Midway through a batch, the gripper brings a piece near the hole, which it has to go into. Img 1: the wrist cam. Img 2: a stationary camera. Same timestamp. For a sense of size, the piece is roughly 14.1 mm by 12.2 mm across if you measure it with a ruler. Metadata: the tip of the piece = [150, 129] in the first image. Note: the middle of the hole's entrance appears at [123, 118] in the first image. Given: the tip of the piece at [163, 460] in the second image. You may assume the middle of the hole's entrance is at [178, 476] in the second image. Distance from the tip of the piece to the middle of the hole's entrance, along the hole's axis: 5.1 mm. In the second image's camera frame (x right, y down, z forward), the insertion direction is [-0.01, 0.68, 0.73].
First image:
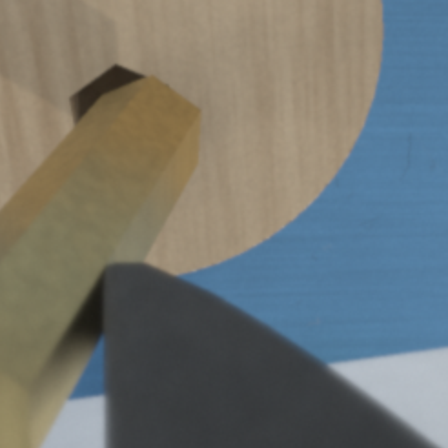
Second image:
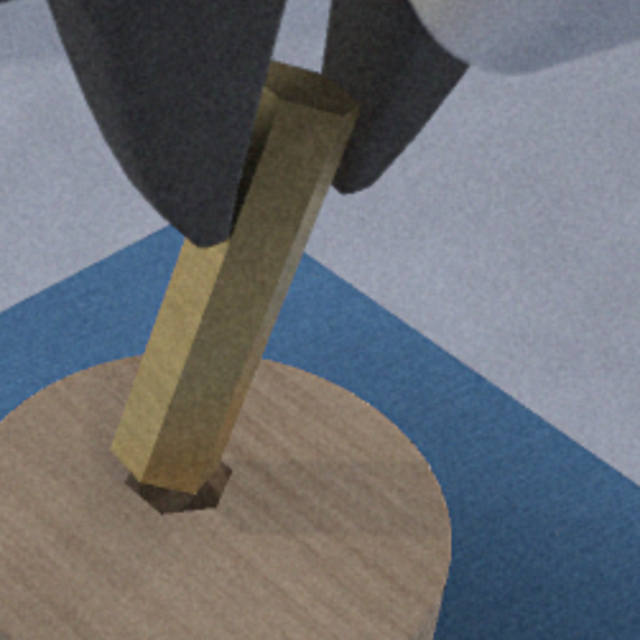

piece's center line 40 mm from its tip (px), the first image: [14, 320]
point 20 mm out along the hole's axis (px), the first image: [130, 190]
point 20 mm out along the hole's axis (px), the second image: [186, 361]
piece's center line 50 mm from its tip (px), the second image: [300, 97]
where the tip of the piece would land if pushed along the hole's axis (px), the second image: [161, 488]
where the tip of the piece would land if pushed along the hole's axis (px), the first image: [148, 113]

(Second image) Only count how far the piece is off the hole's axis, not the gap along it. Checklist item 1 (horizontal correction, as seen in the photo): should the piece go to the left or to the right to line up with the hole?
Right

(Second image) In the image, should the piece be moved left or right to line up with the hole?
Right

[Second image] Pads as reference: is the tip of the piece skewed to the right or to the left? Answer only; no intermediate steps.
left

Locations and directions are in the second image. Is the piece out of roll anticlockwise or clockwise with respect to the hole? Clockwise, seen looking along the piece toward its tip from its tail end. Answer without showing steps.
clockwise

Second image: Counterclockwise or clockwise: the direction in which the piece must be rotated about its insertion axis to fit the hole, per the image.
counterclockwise

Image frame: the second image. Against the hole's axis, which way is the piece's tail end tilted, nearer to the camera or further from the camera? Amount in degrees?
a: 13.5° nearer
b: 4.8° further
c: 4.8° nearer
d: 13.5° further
d

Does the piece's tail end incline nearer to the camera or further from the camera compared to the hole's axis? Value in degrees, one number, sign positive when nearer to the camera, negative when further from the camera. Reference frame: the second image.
-13.5

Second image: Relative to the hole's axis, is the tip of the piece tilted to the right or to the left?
left

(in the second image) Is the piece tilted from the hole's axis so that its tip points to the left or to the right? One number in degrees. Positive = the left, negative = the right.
15.0

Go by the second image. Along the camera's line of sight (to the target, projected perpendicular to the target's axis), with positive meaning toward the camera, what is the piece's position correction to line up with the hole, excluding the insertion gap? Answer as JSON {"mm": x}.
{"mm": -2.3}
